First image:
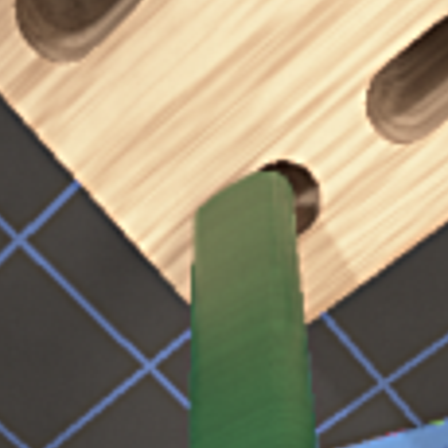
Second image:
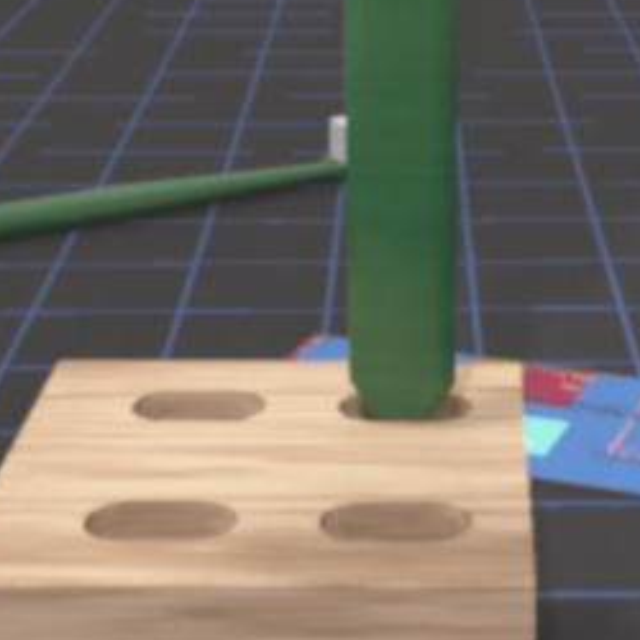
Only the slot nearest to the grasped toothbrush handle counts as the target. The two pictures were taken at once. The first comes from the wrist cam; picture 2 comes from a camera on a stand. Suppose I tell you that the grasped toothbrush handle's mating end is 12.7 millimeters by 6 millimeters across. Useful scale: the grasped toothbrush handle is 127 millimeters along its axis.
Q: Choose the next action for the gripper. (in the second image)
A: Swing the grasped toothbrush handle's rear end 3° nearer to the camera, pivoting on its leading end. Turn it 10° anticlockwise, as seen from its rear end. Shift the grasped toothbrush handle 4 mm further from the camera. Then guide it straight in.
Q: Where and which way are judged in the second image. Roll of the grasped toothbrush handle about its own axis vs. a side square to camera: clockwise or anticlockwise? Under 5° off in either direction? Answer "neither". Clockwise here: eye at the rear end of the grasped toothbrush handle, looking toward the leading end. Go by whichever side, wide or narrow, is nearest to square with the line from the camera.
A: Clockwise
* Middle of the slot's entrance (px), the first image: (261, 218)
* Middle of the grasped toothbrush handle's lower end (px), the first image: (241, 194)
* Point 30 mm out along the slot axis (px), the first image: (260, 343)
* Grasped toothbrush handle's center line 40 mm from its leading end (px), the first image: (249, 389)
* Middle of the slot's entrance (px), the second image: (404, 406)
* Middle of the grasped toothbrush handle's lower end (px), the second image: (402, 412)
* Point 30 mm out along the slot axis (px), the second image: (402, 163)
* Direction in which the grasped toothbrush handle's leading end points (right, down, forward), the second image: [-0.01, 0.94, 0.34]
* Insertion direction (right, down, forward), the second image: [0.00, 0.92, 0.40]
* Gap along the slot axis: 1 mm
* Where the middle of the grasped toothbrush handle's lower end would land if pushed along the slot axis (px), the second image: (402, 419)
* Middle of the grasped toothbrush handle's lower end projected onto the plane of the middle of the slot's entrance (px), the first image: (242, 191)
